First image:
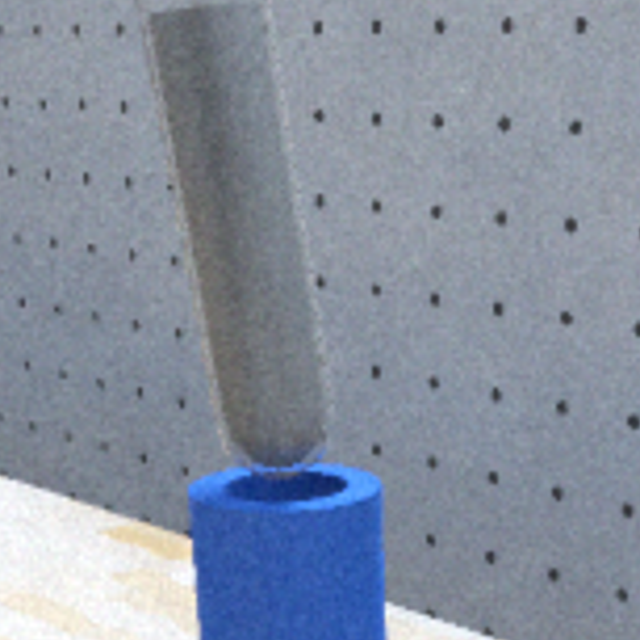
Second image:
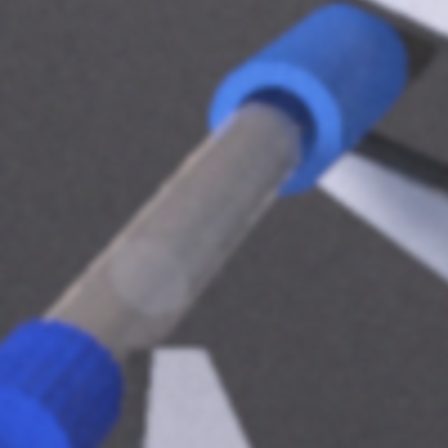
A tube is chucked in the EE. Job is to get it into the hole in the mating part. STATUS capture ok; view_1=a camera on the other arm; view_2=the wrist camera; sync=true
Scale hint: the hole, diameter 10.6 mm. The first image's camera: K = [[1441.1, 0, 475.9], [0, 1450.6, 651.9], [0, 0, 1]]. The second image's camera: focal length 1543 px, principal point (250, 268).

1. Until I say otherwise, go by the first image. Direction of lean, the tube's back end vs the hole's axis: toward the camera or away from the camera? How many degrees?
1° toward

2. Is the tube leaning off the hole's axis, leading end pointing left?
No
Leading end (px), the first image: (285, 474)
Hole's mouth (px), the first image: (285, 485)
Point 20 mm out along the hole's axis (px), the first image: (272, 237)
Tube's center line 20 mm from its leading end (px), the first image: (242, 227)
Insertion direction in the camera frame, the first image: [0.00, 0.93, 0.36]
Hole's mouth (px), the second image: (275, 128)
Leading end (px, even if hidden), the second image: (272, 130)
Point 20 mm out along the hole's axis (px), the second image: (213, 184)
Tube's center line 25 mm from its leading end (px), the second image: (190, 228)
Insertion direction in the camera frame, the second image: [0.34, -0.37, 0.86]
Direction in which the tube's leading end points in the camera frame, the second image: [0.35, -0.48, 0.81]
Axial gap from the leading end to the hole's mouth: 0.09 cm
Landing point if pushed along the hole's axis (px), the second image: (275, 128)
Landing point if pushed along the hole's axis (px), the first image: (286, 485)
